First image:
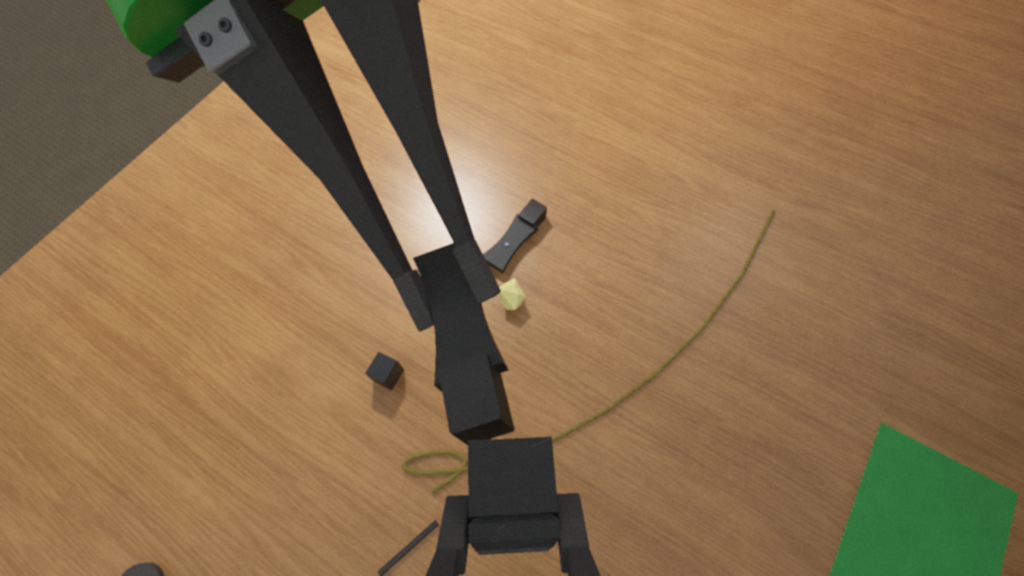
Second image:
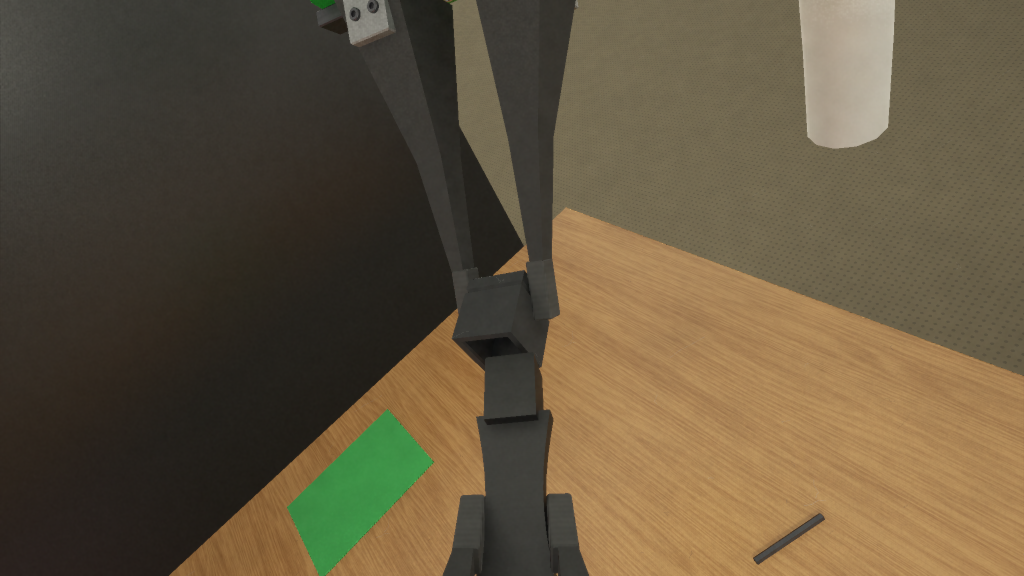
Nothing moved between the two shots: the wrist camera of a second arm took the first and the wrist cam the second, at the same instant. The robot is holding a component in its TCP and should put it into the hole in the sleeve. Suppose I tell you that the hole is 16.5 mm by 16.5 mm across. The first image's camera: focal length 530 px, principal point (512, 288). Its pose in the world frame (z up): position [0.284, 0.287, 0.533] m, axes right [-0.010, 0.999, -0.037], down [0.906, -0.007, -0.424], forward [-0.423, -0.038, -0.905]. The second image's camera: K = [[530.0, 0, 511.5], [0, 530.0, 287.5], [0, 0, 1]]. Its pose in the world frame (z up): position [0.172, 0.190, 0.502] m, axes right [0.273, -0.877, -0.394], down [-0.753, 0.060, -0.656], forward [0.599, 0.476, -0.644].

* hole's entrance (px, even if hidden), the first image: (509, 448)
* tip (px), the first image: (483, 432)
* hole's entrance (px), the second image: (497, 353)
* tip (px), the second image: (514, 366)
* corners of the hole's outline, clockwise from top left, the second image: (464, 342), (506, 338), (529, 363), (488, 367)
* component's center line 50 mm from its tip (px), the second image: (516, 530)
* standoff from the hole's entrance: 4.9 mm
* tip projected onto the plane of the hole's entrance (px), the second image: (517, 352)
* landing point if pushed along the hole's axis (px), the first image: (484, 450)

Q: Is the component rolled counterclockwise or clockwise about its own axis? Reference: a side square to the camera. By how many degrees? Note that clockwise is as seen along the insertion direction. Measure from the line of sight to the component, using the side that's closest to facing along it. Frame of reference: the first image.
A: clockwise, 14 degrees

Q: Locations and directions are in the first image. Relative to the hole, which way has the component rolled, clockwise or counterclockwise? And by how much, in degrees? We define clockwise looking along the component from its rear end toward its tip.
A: clockwise, 16 degrees

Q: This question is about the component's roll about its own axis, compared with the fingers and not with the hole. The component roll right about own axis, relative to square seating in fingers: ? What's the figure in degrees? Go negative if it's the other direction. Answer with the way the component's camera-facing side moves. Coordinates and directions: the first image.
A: 11

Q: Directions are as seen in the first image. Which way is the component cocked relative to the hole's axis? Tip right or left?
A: right

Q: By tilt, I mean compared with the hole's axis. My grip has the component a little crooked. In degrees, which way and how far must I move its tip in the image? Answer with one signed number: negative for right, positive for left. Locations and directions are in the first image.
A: 10°

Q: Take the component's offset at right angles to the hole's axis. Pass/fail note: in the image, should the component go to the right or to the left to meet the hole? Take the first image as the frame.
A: To the right

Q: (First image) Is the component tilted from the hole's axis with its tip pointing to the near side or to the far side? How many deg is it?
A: near side, 4 degrees

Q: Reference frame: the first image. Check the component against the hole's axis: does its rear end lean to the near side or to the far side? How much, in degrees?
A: far side, 4 degrees

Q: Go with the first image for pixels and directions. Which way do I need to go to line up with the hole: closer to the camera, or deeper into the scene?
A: Closer to the camera.

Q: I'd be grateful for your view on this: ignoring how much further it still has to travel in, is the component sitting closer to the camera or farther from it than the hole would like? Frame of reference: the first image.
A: farther
